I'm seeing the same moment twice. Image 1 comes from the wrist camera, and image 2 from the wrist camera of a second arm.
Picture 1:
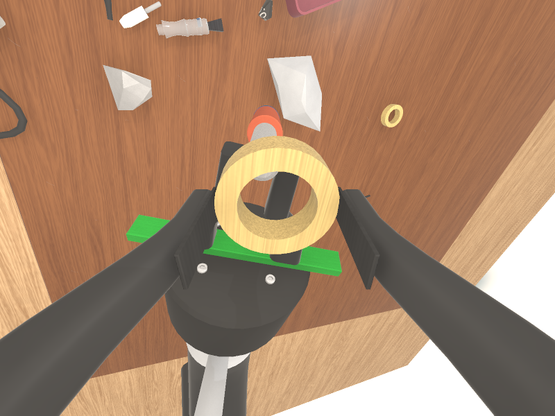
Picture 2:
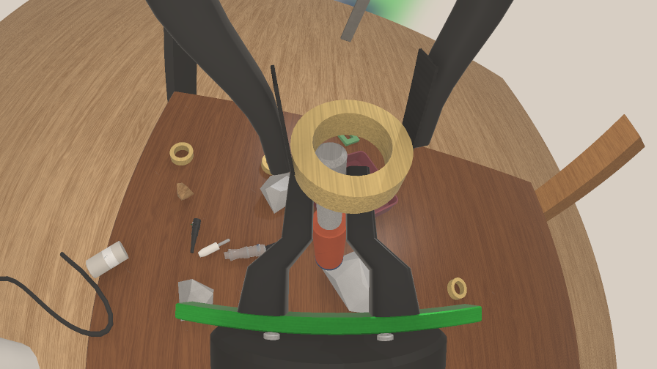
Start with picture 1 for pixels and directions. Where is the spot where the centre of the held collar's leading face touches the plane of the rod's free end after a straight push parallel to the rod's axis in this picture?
(275, 188)
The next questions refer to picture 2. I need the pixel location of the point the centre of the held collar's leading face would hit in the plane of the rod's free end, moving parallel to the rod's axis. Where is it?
(348, 166)
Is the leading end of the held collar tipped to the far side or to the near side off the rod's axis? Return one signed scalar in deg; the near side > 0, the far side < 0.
-4
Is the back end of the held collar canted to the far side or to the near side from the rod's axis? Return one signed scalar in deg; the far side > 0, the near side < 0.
-4
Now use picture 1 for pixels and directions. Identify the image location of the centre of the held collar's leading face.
(275, 191)
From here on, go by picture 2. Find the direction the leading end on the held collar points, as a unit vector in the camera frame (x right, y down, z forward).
[-0.04, 0.50, 0.86]
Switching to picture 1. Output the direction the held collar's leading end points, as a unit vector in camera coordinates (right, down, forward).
[-0.05, -0.55, 0.83]
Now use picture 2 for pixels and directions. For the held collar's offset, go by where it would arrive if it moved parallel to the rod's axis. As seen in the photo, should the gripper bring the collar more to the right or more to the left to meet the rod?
It should bring it more to the left.
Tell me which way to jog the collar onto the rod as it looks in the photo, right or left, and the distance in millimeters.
Left, 6.7 millimeters
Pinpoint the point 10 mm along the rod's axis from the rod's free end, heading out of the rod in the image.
(330, 131)
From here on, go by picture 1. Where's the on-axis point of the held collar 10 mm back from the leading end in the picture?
(277, 206)
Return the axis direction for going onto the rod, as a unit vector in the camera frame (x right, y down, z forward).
[-0.03, -0.48, 0.88]
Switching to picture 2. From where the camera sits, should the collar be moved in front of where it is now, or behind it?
behind
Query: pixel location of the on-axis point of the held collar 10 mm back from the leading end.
(352, 144)
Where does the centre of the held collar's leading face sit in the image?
(349, 162)
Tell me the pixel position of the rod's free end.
(330, 151)
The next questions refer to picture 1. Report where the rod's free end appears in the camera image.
(261, 165)
